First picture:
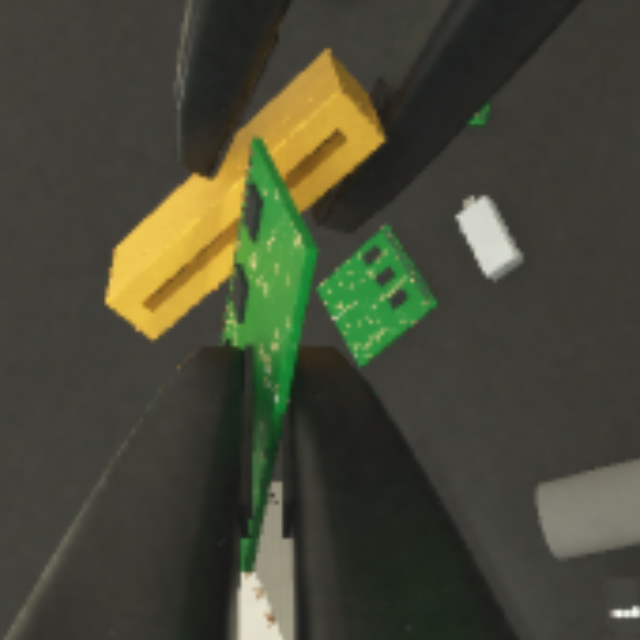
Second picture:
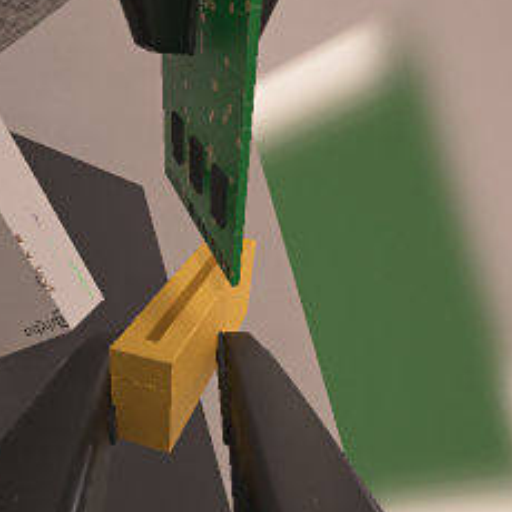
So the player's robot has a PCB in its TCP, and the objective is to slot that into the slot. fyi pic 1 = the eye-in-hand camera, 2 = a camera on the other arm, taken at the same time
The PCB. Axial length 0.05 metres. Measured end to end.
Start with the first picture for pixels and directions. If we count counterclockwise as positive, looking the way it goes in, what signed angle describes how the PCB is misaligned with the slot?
37°
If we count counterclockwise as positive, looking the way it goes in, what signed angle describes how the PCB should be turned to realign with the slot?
-37°
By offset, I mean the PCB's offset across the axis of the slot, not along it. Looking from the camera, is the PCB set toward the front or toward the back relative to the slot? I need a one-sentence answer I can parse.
It is set toward the back.
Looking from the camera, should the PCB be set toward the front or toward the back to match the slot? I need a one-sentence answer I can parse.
It should be set toward the front.
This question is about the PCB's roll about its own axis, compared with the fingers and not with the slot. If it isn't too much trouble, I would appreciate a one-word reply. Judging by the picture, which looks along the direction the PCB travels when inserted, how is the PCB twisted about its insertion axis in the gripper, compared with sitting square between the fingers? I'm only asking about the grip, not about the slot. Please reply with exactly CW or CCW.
CW
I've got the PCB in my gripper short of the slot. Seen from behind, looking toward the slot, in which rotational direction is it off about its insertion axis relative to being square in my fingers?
Clockwise
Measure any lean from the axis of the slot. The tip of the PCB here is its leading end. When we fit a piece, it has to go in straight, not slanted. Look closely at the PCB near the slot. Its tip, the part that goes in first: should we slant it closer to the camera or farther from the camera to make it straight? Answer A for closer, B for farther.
A
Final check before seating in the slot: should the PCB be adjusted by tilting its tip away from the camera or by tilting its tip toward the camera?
It should be adjusted by tilting its tip 6° toward the camera.
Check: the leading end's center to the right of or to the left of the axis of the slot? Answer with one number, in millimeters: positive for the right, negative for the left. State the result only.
-1.2
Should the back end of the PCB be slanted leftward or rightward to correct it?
It should be slanted leftward.
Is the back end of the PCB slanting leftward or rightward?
It slants rightward.
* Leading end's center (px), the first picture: (234,276)
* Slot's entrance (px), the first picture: (239,226)
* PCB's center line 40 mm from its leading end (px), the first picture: (266,390)
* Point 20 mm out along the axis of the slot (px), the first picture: (241,279)
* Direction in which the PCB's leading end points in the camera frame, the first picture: [-0.17, -0.50, 0.85]
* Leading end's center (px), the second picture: (196,222)
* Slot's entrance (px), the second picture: (195,283)
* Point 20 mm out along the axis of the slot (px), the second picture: (200,198)
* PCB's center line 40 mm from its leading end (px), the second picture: (198,11)
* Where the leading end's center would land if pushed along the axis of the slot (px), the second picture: (193,276)
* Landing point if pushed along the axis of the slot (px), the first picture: (233,241)
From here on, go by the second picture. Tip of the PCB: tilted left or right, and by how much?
Right by 2°
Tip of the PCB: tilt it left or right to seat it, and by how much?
Left by 2°
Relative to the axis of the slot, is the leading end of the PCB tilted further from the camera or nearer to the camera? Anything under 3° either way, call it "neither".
Further
